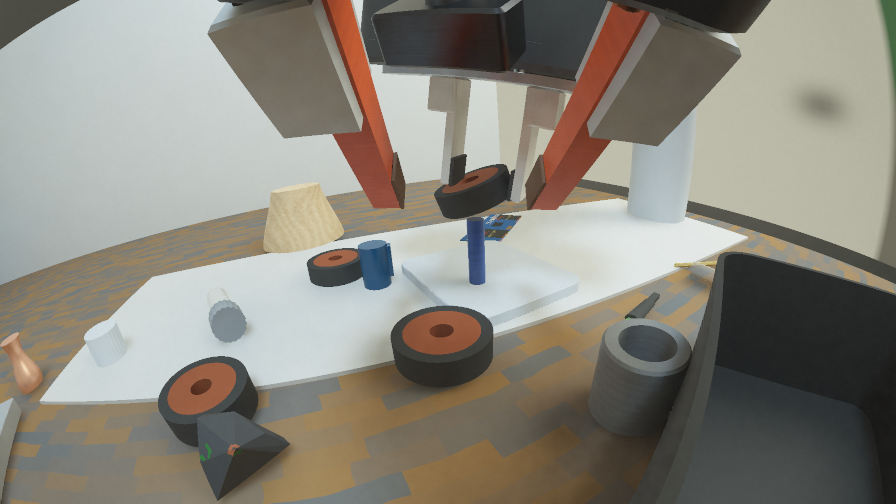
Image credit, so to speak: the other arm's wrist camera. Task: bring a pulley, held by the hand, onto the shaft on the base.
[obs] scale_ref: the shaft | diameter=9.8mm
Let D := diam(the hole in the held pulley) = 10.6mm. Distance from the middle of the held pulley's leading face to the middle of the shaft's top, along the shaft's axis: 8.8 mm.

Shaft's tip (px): [475, 219]
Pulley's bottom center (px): [478, 200]
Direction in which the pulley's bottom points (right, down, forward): [0.39, 0.84, 0.38]
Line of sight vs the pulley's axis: 73°
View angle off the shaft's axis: 76°
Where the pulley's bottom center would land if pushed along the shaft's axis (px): [479, 216]
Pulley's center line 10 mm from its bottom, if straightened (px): [477, 183]
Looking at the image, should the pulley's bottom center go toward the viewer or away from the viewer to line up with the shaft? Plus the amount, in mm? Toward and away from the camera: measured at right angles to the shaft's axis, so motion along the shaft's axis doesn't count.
Hard to tell from this view: probably between 10 mm toward and 0 mm. I'd look again from closer, or from another side.
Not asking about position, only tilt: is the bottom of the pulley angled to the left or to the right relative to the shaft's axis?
Right
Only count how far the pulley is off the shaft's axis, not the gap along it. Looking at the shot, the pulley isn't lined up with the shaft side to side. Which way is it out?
Right
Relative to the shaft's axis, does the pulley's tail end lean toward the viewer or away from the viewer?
Toward
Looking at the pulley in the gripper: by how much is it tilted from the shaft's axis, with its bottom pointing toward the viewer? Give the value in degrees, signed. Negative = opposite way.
-6
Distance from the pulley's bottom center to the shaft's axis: 7 mm
